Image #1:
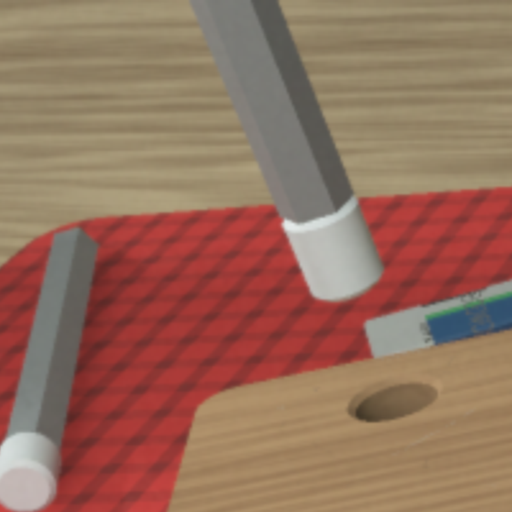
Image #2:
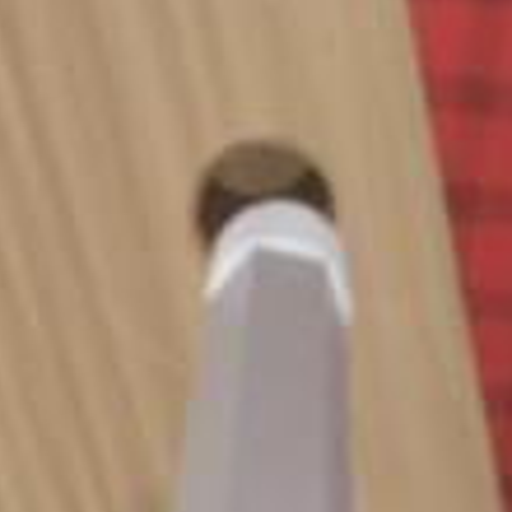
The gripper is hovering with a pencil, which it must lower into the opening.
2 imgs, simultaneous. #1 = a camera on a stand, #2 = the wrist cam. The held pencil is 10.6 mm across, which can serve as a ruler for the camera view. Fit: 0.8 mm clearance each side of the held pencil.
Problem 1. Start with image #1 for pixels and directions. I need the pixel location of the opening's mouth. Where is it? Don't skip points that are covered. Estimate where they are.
[395, 397]

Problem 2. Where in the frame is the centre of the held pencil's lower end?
[350, 285]

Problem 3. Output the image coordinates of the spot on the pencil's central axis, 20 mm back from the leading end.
[297, 155]

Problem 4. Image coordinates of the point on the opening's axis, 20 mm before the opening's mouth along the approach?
[355, 270]

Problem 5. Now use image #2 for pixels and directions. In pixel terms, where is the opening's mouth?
[267, 223]

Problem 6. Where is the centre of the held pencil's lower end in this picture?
[280, 270]

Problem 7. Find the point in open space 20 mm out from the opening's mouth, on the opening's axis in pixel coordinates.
[276, 302]

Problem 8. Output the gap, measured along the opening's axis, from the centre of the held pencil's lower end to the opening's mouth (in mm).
18

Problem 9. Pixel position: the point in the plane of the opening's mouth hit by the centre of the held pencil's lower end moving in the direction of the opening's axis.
[271, 203]

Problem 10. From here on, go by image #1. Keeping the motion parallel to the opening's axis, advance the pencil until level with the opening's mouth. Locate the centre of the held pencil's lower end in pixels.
[385, 397]

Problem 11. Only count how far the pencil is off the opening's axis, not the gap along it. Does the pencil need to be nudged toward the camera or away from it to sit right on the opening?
Toward it

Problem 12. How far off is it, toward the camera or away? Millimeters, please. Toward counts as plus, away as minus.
-1 mm

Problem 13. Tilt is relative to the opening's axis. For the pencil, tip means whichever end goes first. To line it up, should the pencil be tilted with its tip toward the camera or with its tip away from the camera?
Tilt it 1.5° with its tip toward the camera.

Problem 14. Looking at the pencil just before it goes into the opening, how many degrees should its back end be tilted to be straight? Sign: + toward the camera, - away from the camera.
-1.5°

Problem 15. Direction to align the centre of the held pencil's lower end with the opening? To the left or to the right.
right

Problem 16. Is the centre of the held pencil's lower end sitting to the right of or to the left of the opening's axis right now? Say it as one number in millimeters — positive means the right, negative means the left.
-1

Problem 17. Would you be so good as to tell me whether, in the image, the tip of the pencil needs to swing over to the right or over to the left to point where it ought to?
It needs to swing 4.5° over to the left.

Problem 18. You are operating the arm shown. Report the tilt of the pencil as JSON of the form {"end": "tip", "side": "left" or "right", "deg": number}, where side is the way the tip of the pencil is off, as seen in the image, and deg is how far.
{"end": "tip", "side": "right", "deg": 4.5}

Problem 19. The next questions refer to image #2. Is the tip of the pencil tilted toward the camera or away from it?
away

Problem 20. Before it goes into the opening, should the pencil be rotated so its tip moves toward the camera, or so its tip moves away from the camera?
It should be rotated so its tip moves toward the camera.
